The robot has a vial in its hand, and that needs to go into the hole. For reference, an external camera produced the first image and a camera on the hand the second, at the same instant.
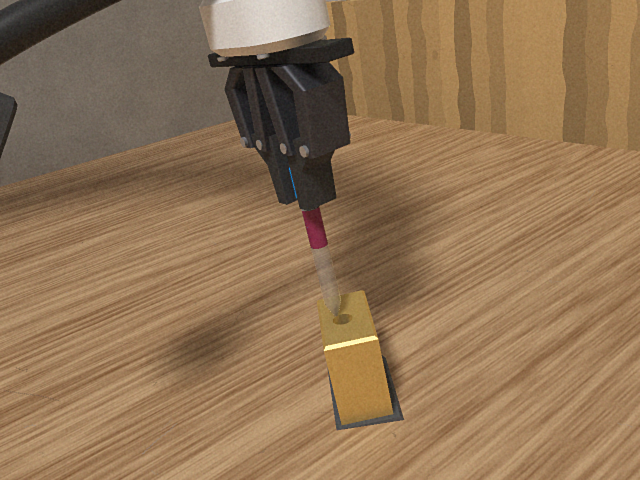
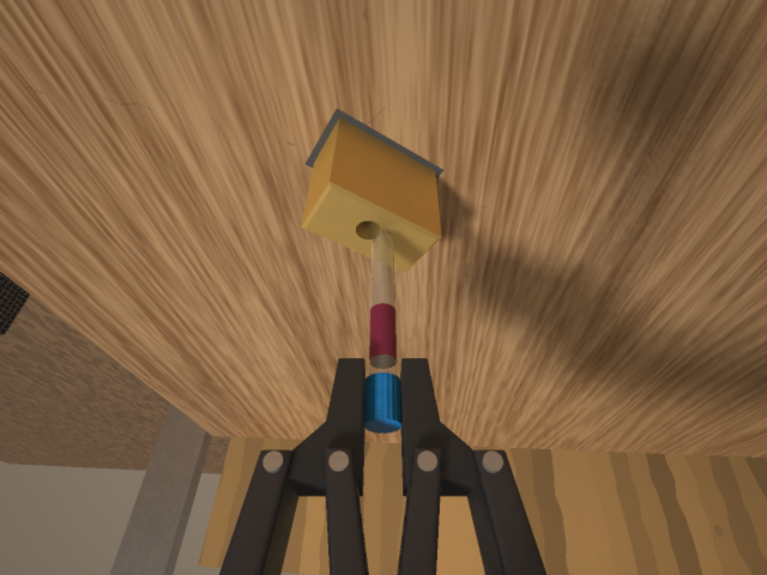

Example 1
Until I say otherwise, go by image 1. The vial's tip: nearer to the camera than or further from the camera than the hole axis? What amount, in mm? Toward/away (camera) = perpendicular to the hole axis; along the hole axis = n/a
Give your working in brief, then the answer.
Image 1: leading end at (336, 315), hole at (342, 319)
Image 2: leading end at (383, 231), hole at (368, 230)
Let g be the gap along the axis, d the offset away from image 1's camera, and s the offset to the right in image 1
s ≈ -2.7 mm
In image 1 it looks 2.5 mm out along the axis: 0.87 g + 0.5 d = 2.5
In image 2 it looks 5.5 mm across the axis (right is positive): 0.89 d - 0.45 s = 5.5
Solving: g = 0.1 mm, d = 4.8 mm
So: 4.8 mm further

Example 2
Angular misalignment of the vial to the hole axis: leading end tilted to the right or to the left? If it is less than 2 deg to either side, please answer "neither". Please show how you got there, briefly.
Leading end at (336, 315)
50 mm back along its center line: (313, 220)
If it were straight, that would be at (314, 221)
The difference has a component of 1.2 px to the left
At about 2.2 px/mm, that's 1.2 / 2.2 = 0.5 mm
Its tail end leans asin(0.5 / 50) = 1° that way, so its leading end points to the right
So: neither

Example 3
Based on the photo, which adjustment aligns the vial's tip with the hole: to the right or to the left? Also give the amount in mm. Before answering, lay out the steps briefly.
Leading end at (336, 315), hole at (342, 319)
Gap along the axis ≈ 0.2 mm
Pushed straight in, it lands at (336, 315)
Its miss has a component of 5.6 px to the left
Scale that way ≈ 2.08 px/mm
Offset = 5.6 / 2.08 = 2.7 mm
So: 2.7 mm right
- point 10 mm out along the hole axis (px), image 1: (338, 301)
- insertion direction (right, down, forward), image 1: [0.20, 0.90, 0.39]
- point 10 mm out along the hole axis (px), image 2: (367, 249)
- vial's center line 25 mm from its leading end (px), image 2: (383, 281)
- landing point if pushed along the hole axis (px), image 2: (383, 231)

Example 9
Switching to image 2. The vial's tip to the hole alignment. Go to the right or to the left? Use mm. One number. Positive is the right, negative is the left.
-5.5
